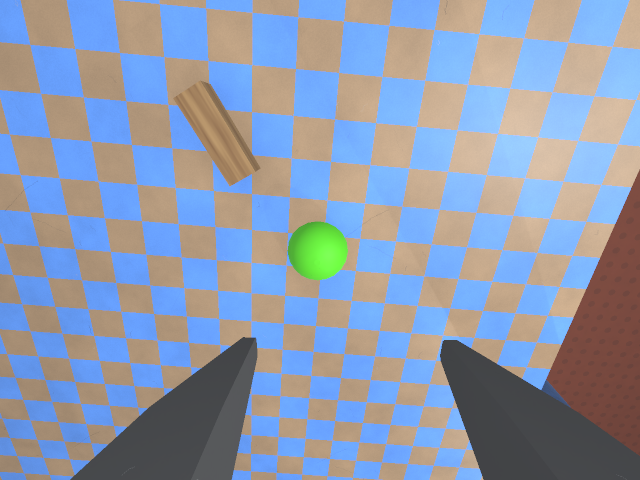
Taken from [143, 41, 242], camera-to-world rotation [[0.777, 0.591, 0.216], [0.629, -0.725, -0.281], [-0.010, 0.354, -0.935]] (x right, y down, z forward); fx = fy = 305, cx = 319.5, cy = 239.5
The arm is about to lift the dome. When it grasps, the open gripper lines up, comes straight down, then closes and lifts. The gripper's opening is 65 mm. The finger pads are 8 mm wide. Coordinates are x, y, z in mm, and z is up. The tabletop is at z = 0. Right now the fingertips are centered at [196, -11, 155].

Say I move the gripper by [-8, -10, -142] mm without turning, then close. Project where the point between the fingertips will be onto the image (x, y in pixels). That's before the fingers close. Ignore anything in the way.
[318, 227]

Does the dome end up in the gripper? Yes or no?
No

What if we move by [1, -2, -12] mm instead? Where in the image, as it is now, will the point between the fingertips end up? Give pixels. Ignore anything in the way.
[345, 330]

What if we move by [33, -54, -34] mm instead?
[324, 399]
